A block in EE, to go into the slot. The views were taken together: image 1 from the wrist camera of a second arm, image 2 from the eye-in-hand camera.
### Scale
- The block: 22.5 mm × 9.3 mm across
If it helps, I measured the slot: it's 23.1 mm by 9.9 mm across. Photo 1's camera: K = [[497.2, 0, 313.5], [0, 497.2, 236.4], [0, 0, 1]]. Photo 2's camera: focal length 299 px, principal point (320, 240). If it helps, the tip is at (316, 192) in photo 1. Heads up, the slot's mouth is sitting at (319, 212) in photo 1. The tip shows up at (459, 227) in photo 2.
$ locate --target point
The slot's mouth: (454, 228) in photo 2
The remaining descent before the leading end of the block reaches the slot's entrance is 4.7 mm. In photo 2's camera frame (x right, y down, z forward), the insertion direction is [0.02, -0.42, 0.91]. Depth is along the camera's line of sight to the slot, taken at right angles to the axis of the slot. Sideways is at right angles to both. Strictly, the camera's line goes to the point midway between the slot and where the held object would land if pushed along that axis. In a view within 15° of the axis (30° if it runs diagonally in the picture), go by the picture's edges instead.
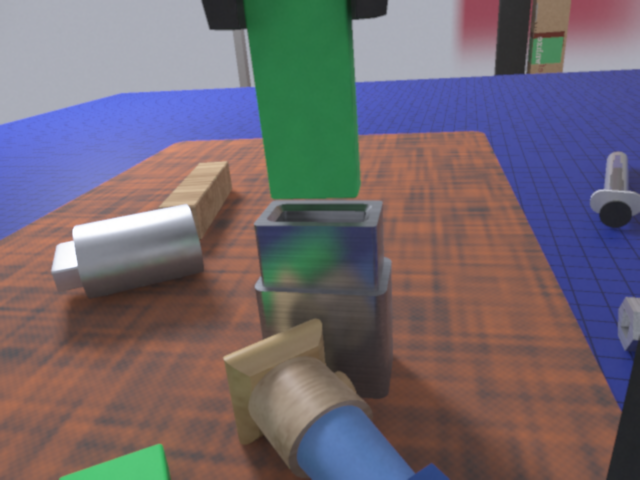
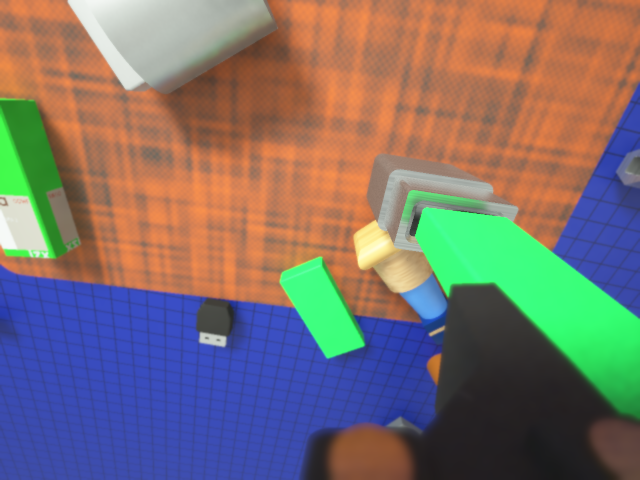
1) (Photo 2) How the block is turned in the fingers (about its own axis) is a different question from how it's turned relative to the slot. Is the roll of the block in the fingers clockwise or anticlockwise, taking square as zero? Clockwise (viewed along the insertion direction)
clockwise
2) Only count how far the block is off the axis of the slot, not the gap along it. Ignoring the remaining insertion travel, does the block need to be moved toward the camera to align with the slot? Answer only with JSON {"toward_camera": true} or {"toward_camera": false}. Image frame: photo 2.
{"toward_camera": false}
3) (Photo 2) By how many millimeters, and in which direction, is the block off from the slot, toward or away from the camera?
2 mm toward the camera
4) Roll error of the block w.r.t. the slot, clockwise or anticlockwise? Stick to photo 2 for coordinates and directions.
anticlockwise
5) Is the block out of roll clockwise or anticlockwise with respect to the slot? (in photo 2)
anticlockwise
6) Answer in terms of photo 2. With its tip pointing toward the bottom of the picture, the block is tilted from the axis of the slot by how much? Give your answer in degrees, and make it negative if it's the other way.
-2.6
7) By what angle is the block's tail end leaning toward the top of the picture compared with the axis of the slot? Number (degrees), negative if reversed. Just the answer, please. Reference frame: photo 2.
-2.6
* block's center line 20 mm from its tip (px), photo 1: (308, 115)
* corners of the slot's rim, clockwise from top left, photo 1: (282, 205), (366, 205), (361, 220), (271, 219)
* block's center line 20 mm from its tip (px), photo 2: (496, 268)
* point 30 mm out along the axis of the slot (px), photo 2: (514, 287)
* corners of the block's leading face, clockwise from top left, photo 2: (424, 208), (505, 218), (493, 245), (416, 236)
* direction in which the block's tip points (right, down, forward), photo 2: [0.03, -0.46, 0.89]
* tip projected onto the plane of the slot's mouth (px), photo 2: (453, 221)
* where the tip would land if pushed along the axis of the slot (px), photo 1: (317, 209)
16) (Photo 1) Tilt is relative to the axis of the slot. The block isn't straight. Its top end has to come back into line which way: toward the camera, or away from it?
away
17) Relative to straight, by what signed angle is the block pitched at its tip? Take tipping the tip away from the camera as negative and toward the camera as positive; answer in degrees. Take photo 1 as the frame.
-2.9°
